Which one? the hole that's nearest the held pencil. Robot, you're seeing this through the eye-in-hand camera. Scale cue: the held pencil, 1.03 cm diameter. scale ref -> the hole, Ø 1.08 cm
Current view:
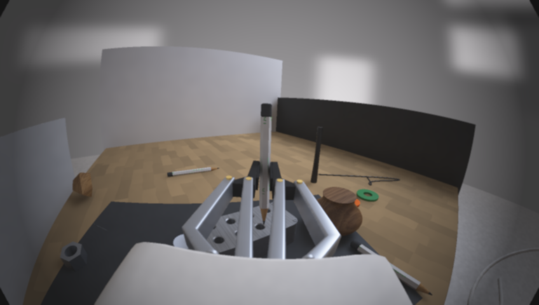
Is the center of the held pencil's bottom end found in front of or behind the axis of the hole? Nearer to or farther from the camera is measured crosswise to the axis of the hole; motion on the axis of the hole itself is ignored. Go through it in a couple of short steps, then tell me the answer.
Leading end at [263, 224], hole at [260, 226]
Gap along the axis ≈ 6.3 mm
Pushed straight in, it lands at [263, 228]
Its miss has a component of 2.4 px toward the viewer
Scale that way ≈ 0.55 px/mm
Offset = 2.4 / 0.55 = 4.4 mm
Final answer: in front
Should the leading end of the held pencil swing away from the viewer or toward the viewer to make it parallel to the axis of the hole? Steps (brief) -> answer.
If it were straight, the held pencil would be seen about 52° from end-on
It's seen about 58° from end-on
Its top leans 58 - 52 = 6° away from the viewer, so its leading end points toward the viewer
Final answer: away
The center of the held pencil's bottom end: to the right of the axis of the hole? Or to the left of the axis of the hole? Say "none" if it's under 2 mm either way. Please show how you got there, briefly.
Leading end at [263, 224], hole at [260, 226]
Gap along the axis ≈ 6.3 mm
Pushed straight in, it lands at [263, 228]
Its miss has a component of 3.7 px to the right
Scale that way ≈ 0.9 px/mm
Offset = 3.7 / 0.9 = 4.1 mm
Final answer: right
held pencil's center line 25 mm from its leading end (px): [264, 204]
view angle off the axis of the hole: 52°
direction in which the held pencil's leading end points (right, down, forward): [-0.03, 0.98, 0.17]
